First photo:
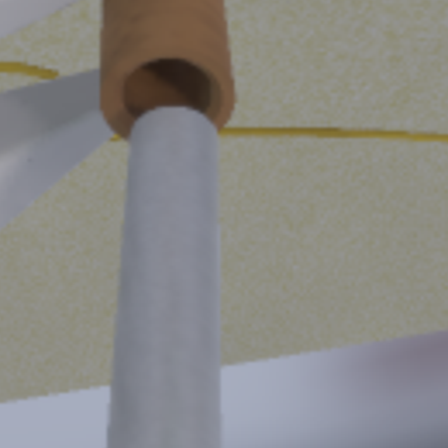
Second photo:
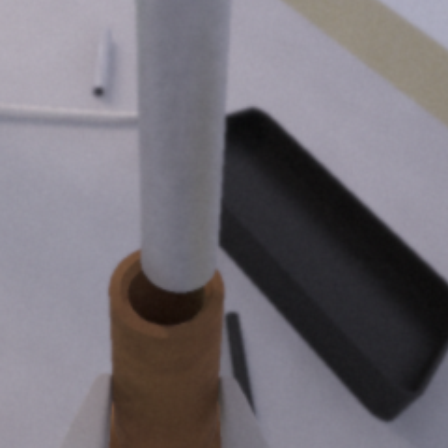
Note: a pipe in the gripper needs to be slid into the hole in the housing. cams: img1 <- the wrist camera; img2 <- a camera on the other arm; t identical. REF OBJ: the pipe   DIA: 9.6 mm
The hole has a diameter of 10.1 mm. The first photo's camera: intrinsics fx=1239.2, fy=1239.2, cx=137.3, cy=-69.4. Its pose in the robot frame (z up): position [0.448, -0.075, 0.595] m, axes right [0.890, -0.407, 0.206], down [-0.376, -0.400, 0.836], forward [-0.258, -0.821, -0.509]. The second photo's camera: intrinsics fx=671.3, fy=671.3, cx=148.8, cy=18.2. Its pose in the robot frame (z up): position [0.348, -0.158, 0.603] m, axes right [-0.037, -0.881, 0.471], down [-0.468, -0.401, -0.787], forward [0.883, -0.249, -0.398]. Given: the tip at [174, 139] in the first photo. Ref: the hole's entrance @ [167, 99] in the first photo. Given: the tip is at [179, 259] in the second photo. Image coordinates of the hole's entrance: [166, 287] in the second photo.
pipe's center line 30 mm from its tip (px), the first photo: [166, 378]
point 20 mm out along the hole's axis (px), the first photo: [174, 234]
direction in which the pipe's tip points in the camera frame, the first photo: [0.05, -0.55, 0.83]
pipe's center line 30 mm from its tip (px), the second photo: [182, 61]
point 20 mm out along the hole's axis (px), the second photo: [168, 163]
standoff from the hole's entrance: 4.9 mm
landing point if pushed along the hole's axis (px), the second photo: [178, 287]
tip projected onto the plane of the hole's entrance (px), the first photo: [172, 109]

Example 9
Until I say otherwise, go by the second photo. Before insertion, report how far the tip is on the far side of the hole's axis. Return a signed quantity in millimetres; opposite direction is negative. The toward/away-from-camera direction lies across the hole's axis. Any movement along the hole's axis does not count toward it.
0.0

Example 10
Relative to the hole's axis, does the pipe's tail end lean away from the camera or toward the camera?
toward

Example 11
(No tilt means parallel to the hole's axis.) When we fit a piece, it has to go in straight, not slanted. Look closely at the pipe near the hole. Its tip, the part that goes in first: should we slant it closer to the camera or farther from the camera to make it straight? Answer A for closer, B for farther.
A

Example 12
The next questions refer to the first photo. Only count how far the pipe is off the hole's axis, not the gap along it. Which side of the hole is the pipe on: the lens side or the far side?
the far side

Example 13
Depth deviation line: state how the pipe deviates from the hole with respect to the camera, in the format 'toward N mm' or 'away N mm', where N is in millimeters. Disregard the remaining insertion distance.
away 1.4 mm
